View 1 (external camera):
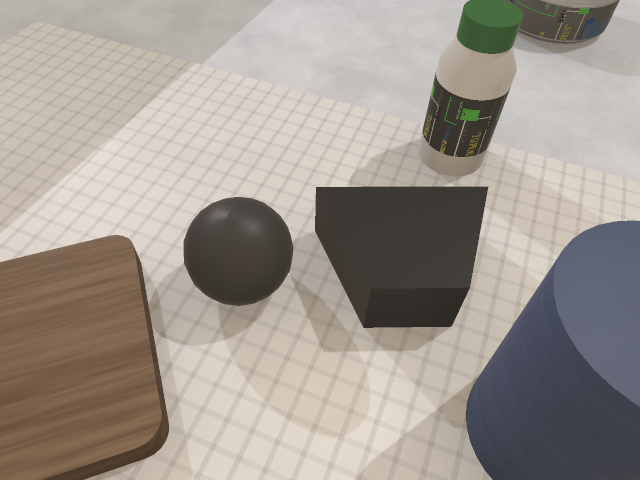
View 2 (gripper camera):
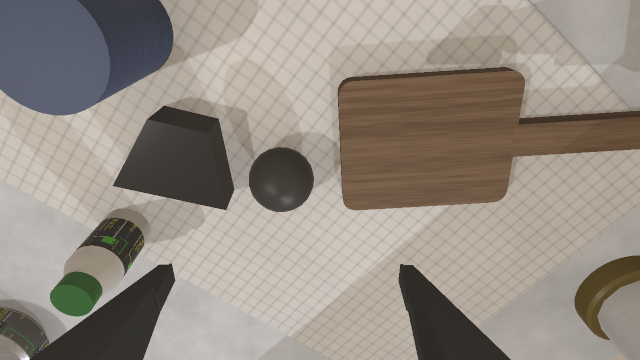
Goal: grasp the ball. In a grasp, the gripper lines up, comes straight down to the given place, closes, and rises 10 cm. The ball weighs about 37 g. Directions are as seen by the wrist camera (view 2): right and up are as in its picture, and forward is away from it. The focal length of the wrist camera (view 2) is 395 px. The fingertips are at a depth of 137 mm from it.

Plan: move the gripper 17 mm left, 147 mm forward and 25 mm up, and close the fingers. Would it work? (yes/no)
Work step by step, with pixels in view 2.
Open fingertips: [225, 189] and [334, 190]
Their height above the table: 42 mm
Way in: clear.
The fingers overlap it by 7 mm from their tips.
They meet a corner or a slope.
That's too steep for friction to hold.
Answer: no
